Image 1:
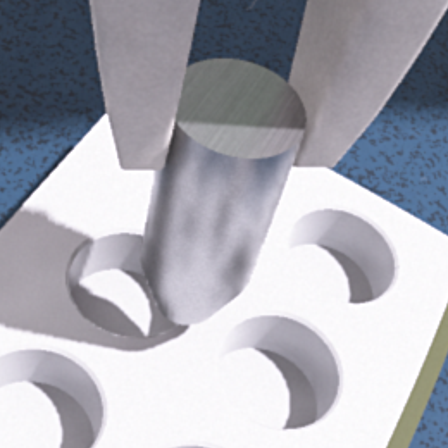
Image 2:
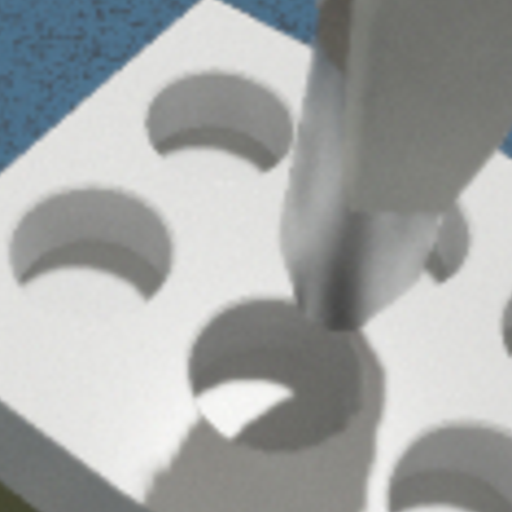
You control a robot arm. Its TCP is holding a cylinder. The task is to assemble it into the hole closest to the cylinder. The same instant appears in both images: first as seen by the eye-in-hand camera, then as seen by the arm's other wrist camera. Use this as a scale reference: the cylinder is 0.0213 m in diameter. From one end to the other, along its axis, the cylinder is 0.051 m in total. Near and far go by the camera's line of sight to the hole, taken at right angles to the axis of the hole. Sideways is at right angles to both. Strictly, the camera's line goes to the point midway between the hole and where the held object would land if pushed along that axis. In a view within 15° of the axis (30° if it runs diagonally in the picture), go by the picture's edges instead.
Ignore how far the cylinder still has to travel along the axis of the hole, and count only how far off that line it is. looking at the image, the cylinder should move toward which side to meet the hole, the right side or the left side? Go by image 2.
the left side
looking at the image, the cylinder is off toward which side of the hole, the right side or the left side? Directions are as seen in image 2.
the right side
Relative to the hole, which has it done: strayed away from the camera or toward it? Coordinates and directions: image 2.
away
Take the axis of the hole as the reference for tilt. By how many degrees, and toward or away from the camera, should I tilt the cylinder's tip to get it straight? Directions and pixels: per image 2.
2 degrees, toward the camera.
